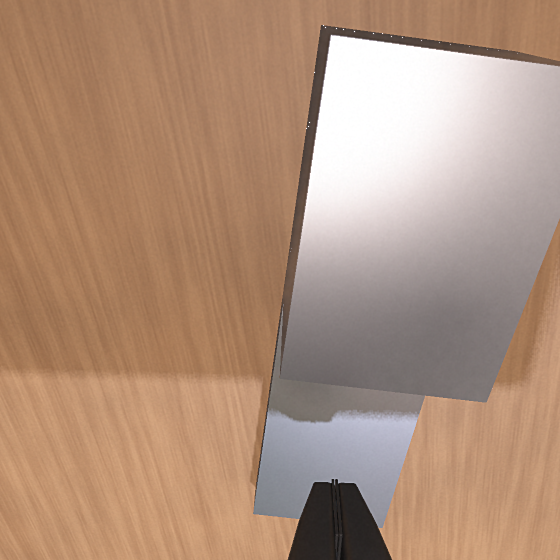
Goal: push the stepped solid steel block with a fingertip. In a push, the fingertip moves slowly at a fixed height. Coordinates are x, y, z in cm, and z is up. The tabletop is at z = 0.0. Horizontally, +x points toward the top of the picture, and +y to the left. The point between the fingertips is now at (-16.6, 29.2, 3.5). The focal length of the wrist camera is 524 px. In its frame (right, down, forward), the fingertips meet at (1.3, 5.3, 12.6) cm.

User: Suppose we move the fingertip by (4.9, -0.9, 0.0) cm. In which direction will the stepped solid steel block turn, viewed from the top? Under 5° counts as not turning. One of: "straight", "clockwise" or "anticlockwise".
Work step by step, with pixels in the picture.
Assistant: The push goes from (333, 498) to (389, 327).
In the picture, it goes mostly up.
The center of mass is at (381, 275). Projected to the push's height, it's at (394, 320).
The push's line passes through the center of mass.
Pushing up, through the center of mass, slides it with almost no turn.
Answer: straight
